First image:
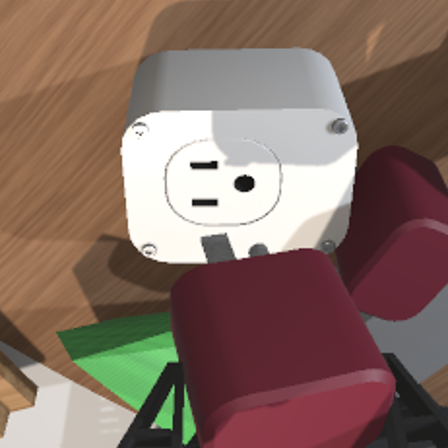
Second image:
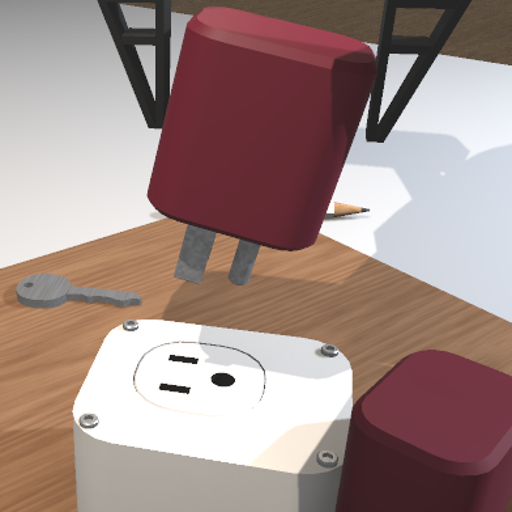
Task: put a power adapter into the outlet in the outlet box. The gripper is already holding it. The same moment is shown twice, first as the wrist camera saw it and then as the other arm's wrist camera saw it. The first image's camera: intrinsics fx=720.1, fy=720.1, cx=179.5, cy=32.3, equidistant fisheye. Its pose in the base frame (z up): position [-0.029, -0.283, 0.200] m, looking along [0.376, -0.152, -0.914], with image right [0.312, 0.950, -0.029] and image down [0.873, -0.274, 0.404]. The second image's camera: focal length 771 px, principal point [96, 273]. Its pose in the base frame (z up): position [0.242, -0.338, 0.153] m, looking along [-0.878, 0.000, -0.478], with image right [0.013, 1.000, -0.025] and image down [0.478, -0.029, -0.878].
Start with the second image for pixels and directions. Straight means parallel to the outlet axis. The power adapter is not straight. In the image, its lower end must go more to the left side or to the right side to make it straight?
right
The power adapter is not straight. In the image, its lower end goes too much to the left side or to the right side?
left
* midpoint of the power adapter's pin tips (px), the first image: [233, 253]
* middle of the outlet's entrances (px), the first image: [223, 184]
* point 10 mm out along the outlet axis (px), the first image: [224, 206]
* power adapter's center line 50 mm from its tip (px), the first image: [294, 410]
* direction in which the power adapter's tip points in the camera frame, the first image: [-0.18, -0.38, 0.91]
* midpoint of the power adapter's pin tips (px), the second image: [212, 273]
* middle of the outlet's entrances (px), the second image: [199, 376]
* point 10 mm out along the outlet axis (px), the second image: [200, 343]
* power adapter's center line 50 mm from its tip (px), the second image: [276, 61]
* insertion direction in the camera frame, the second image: [0.03, 0.88, 0.48]
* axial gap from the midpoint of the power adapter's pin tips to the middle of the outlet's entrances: 29.4 mm
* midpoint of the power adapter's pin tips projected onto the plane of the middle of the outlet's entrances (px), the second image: [207, 377]
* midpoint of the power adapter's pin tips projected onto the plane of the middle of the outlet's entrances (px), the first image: [230, 183]
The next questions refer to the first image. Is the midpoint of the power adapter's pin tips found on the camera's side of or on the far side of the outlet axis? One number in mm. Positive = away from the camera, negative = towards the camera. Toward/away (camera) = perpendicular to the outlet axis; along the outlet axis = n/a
-0.1
